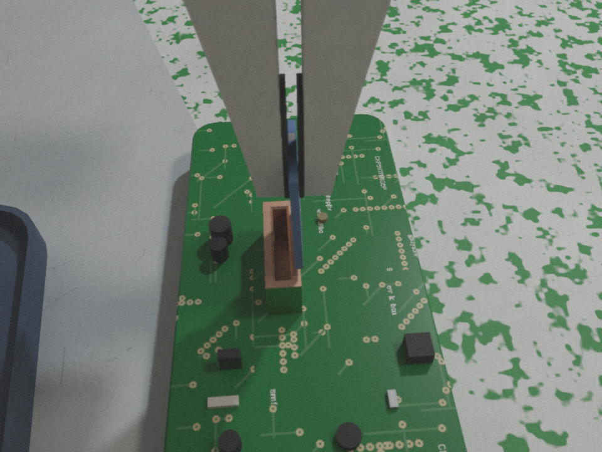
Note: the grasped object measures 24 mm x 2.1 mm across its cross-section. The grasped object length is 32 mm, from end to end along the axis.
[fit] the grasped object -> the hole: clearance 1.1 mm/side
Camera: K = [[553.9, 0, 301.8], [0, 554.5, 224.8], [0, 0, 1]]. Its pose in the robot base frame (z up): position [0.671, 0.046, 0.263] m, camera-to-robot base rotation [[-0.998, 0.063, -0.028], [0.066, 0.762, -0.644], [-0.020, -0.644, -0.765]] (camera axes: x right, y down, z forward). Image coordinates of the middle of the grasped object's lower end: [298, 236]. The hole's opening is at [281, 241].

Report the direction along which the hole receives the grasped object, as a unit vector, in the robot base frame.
[0.00, 0.00, -1.00]

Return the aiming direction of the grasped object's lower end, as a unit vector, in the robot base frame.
[-0.02, 0.06, -1.00]

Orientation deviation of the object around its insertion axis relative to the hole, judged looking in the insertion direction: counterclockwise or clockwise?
clockwise

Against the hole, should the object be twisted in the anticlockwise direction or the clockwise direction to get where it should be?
anticlockwise

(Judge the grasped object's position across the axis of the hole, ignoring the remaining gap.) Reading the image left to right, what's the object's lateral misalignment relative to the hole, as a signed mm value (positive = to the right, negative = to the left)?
+5.1 mm

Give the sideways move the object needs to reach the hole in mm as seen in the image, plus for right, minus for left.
-5.1 mm

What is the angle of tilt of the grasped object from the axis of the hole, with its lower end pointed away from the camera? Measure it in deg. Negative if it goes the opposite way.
-3

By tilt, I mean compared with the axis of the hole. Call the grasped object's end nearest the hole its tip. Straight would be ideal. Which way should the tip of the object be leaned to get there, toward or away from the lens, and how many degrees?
Away from the lens, 3°

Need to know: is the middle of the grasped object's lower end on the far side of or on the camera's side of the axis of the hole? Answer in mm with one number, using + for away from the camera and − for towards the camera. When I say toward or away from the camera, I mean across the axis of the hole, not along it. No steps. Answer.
-0.3

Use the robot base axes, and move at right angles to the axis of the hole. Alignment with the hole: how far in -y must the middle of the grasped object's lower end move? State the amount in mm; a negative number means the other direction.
0.4
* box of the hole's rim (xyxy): [272, 207, 290, 279]
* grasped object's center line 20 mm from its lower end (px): [294, 185]
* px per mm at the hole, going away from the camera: 2.7
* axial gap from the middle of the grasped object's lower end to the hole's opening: 2.1 mm
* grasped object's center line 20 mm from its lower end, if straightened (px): [296, 188]
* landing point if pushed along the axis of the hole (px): [298, 241]
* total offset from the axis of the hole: 5.1 mm
